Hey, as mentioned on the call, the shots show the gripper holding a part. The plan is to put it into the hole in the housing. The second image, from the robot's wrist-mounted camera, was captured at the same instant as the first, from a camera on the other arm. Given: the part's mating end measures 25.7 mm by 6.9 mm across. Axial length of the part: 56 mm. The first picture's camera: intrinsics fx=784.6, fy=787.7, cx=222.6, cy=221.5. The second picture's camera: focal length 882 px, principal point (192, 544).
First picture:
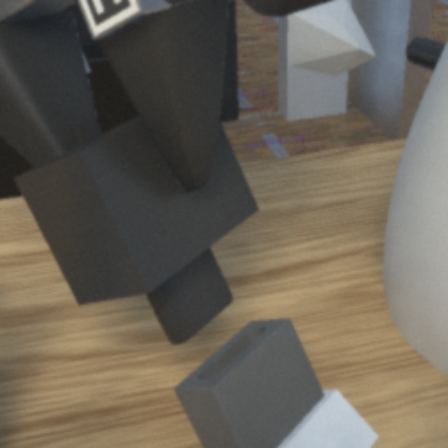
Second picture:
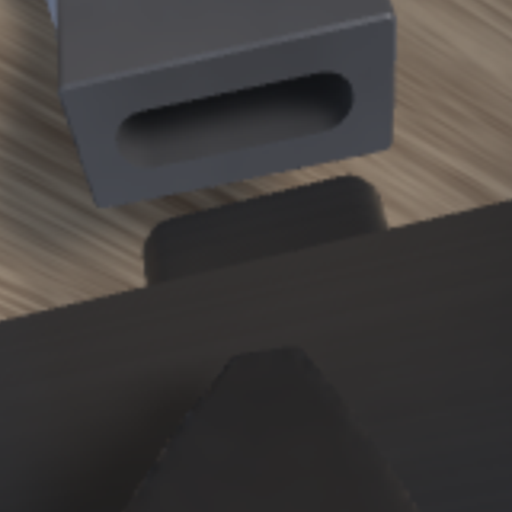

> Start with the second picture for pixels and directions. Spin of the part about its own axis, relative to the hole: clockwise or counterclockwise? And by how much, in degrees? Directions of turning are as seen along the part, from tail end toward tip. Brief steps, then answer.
Across its tip, its midline runs from (150, 247) to (370, 194)
Matched to the hole, that would run from (148, 243) to (371, 199)
So it's rolled about 3° counterclockwise
=> 3 degrees counterclockwise
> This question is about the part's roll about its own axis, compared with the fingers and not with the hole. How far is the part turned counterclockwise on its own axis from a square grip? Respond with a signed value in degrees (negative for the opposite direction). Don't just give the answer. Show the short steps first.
Across its tip, its midline runs from (150, 247) to (370, 194)
Square in the fingers, that would run from (150, 247) to (370, 194)
So it's rolled about 0°
=> 0
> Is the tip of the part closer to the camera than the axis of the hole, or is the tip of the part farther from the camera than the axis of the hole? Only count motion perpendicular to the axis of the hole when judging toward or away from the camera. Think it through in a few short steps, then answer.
The second picture: tip at (258, 221), hole at (233, 122)
The first picture: tip at (203, 321), hole at (233, 351)
Let g be the gap along the axis, d the offset away from the second picture's camera, and s the offset to the right in the second picture
s ≈ 0.8 mm
In the second picture it looks 10.0 mm out along the axis: 0.59 g + 0.81 d = 10.0
In the first picture it looks 10.8 mm out along the axis: 0.94 g + 0.26 d - 0.23 s = 10.8
Solving: g = 10.4 mm, d = 4.8 mm
=> Farther
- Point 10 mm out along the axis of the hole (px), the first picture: (218, 319)
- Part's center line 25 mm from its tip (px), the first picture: (164, 238)
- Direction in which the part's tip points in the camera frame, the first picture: [0.41, 0.89, 0.20]
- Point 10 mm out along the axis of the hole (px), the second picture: (244, 184)
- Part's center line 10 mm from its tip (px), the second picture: (270, 289)
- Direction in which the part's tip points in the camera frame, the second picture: [-0.09, -0.87, 0.48]
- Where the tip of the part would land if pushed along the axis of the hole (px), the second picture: (247, 158)
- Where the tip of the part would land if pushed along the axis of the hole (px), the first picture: (219, 354)
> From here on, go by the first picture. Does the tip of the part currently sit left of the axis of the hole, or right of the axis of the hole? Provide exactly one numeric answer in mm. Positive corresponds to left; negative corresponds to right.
3.7
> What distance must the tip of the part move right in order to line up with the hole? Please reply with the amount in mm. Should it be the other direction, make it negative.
3.7
